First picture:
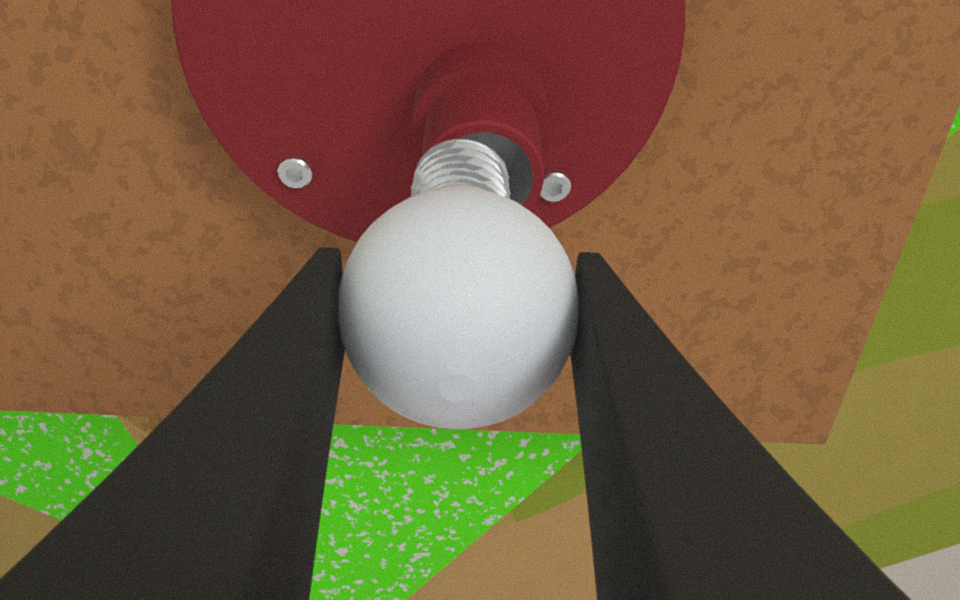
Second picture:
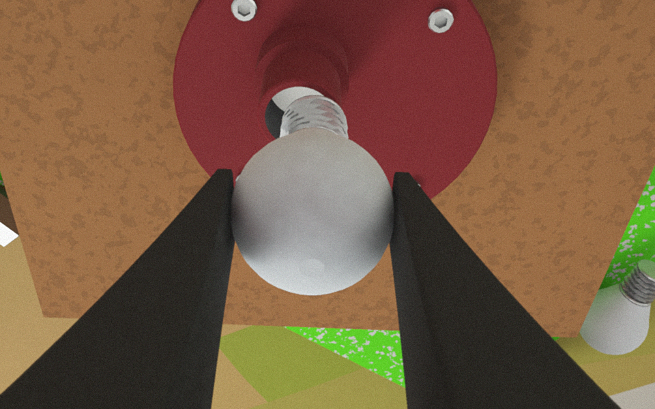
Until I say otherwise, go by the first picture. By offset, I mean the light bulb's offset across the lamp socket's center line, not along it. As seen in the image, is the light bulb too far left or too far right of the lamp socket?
Too far left
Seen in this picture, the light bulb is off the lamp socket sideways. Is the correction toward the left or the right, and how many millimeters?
Toward the right, 3 mm
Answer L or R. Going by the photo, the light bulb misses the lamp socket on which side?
L
